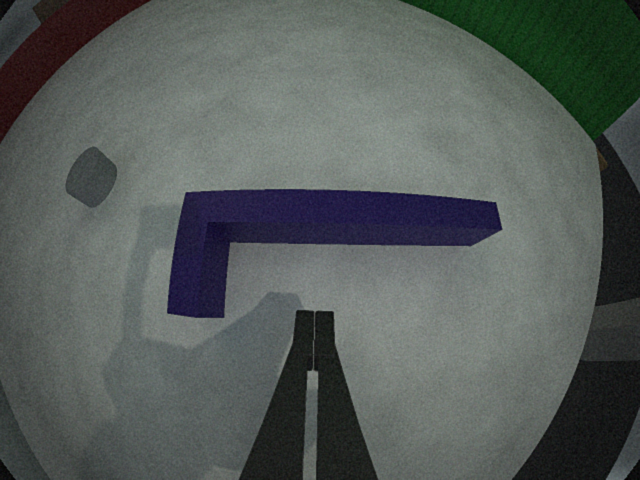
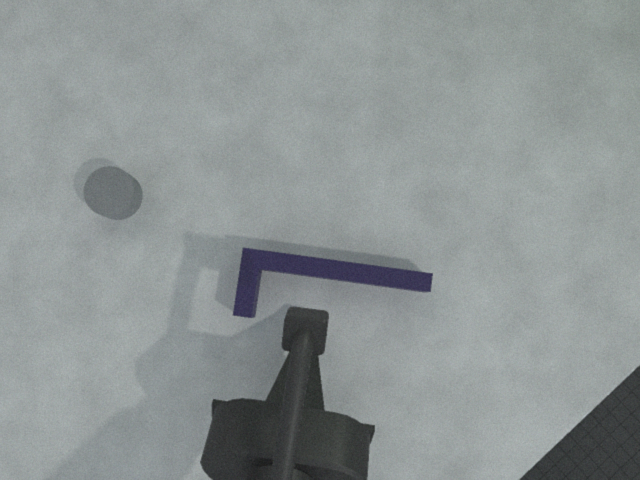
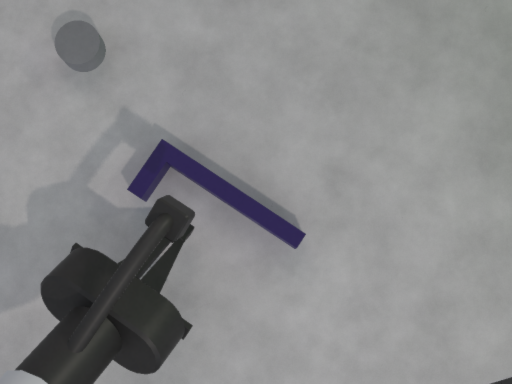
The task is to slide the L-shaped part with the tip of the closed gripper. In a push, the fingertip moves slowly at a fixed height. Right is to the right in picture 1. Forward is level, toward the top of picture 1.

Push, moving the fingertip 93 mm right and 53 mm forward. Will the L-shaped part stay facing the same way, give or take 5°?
No

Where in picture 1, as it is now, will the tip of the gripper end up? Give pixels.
(477, 212)
